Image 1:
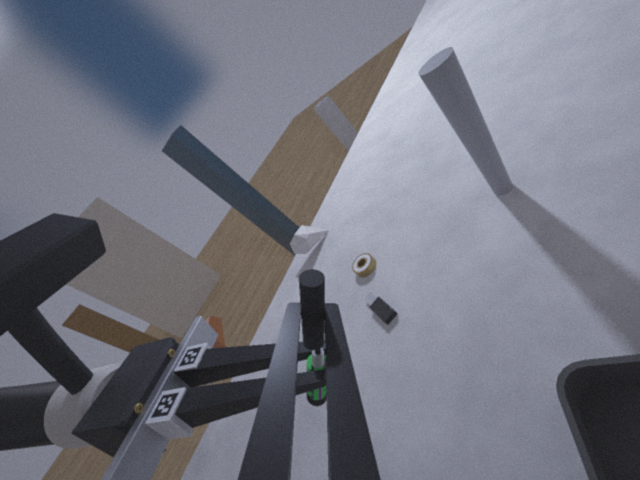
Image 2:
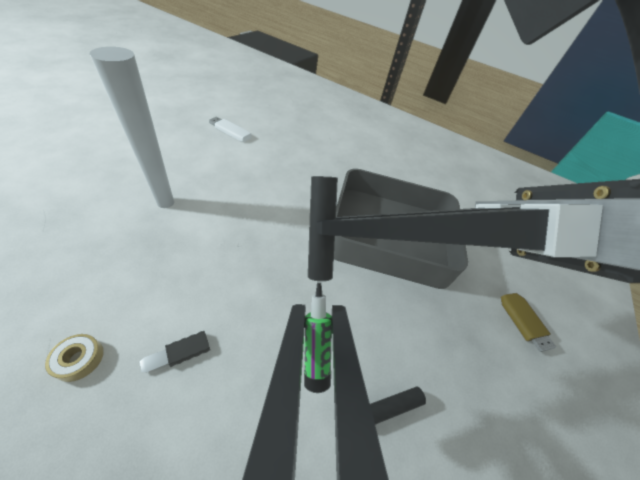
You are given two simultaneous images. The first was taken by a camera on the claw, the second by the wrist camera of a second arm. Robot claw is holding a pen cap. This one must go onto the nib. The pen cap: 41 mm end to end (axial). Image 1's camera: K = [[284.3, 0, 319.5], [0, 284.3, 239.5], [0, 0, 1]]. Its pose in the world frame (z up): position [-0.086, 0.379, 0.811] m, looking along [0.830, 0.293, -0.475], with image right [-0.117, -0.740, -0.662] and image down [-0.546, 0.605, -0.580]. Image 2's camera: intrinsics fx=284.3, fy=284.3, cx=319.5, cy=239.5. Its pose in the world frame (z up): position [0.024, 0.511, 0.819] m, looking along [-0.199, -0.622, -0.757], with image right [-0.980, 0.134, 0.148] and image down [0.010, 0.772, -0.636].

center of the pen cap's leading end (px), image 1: (313, 341)
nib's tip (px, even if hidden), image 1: (318, 344)
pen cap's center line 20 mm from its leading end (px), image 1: (312, 312)
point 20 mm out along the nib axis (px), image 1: (318, 316)
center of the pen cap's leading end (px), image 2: (320, 277)
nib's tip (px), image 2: (319, 282)
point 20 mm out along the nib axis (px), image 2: (320, 235)
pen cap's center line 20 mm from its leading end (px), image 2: (322, 229)
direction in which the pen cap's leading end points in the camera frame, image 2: [-0.04, 0.99, 0.16]
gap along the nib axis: 2.8 mm
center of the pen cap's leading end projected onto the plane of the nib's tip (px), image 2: (320, 284)
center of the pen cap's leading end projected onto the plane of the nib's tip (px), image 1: (313, 344)
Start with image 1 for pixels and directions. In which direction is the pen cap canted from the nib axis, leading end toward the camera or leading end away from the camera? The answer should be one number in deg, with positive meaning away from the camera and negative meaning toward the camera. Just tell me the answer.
1.3
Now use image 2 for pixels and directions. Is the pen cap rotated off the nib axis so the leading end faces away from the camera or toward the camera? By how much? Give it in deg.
away, 1.3 degrees
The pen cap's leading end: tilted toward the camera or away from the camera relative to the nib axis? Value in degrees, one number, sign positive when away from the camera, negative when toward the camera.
1.3
